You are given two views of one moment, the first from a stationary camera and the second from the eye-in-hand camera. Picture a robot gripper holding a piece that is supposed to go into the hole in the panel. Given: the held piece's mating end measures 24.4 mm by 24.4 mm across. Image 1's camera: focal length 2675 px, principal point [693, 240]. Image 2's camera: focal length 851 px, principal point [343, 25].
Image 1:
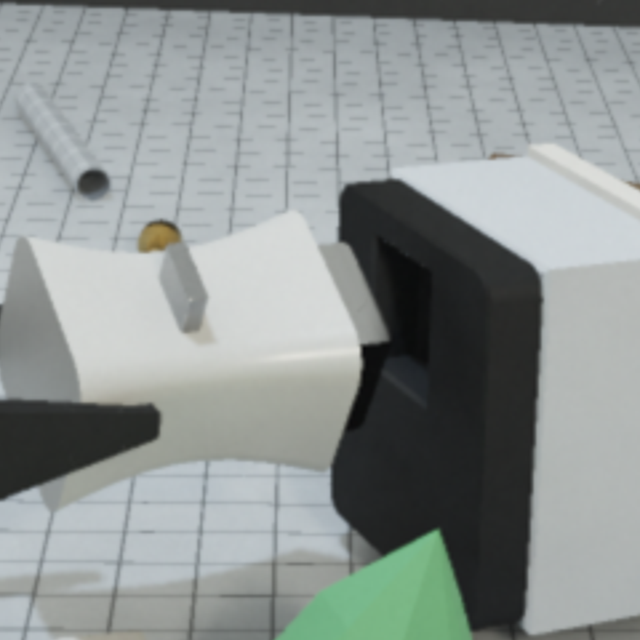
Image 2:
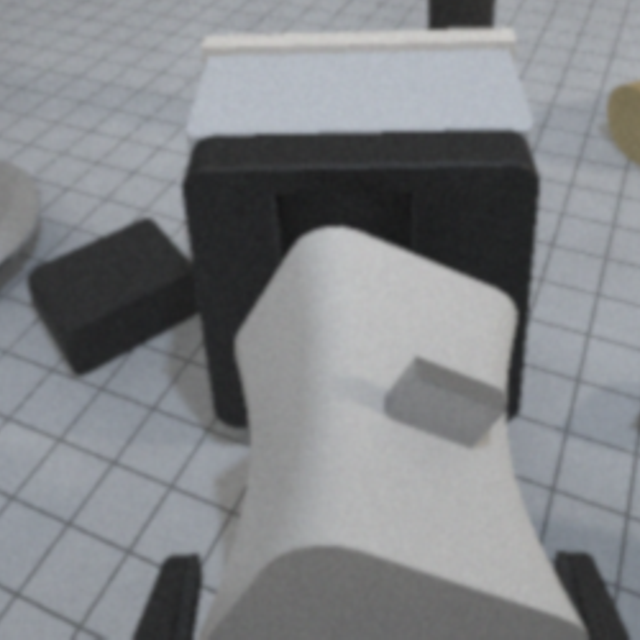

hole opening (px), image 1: [398, 318]
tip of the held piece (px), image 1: [356, 335]
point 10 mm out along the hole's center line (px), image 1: [349, 324]
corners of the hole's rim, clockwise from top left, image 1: [373, 235], [430, 275], [424, 404], [369, 360]
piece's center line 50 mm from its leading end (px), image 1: [91, 367]
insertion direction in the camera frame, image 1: [0.86, -0.09, 0.50]
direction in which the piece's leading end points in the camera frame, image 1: [0.86, -0.09, 0.50]
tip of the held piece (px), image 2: [372, 291]
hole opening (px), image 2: [345, 249]
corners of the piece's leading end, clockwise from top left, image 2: [344, 222], [462, 271], [397, 355], [285, 311]
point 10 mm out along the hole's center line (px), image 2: [344, 287]
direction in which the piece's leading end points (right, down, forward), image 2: [0.01, -0.45, 0.89]
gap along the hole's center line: 10.8 mm
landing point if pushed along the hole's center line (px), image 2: [371, 250]
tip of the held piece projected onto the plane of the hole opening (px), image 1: [410, 328]
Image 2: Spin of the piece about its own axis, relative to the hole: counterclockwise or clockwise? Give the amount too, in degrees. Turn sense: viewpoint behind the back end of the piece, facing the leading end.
clockwise, 29°
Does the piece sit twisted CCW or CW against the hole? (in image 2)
It sits twisted 29° CW.
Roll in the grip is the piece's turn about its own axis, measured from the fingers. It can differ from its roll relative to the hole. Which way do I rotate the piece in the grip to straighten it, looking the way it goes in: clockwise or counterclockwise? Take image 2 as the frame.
counterclockwise
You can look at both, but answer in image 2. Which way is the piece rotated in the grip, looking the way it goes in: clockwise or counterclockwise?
clockwise
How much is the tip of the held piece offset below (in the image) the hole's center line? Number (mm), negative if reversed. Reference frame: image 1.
2.1
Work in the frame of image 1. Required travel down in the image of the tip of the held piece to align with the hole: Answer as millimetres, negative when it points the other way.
-2.1
